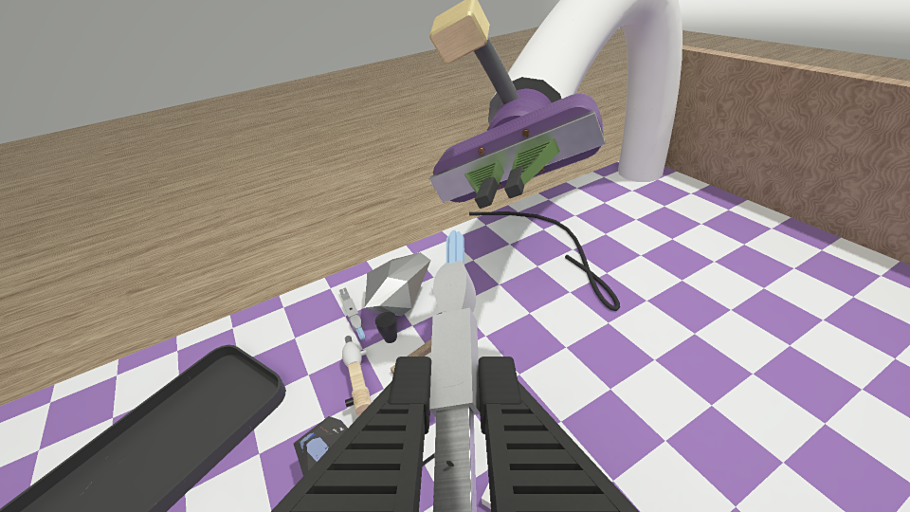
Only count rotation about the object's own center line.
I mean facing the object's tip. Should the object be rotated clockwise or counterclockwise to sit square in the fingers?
counterclockwise
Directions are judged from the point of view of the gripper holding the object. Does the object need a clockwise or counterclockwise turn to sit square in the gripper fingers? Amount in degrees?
clockwise, 19°
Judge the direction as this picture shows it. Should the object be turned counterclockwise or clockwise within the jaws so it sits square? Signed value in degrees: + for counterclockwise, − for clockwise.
-19
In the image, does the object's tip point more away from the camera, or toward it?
away
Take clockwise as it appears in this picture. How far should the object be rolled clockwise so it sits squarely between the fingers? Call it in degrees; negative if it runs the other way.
19
